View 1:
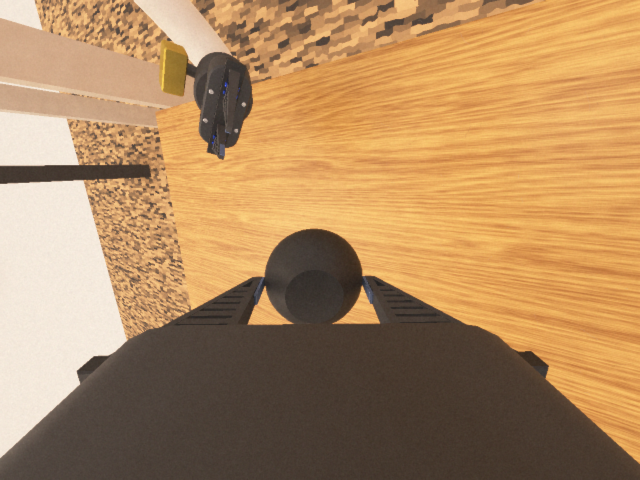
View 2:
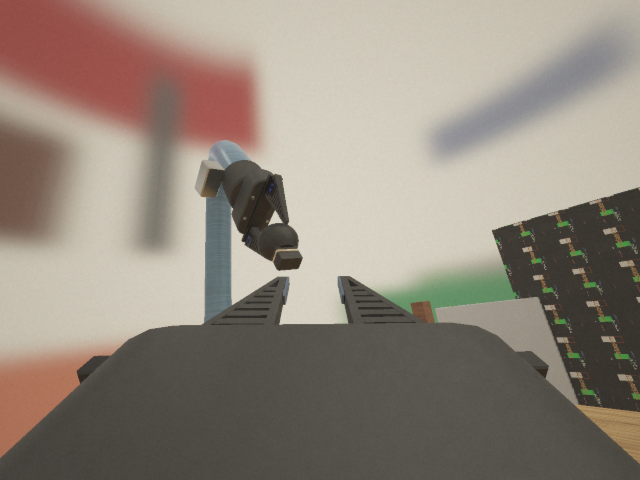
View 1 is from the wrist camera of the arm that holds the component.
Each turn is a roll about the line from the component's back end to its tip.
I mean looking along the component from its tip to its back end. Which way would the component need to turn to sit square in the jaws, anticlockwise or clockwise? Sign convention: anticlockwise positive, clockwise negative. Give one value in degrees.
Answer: -8.4
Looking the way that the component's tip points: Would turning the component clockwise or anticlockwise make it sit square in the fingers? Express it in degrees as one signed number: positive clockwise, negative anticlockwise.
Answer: -8.4
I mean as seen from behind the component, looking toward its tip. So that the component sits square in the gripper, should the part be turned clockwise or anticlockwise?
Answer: anticlockwise
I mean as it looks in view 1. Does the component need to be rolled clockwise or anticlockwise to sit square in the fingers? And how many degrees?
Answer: anticlockwise, 8.4°
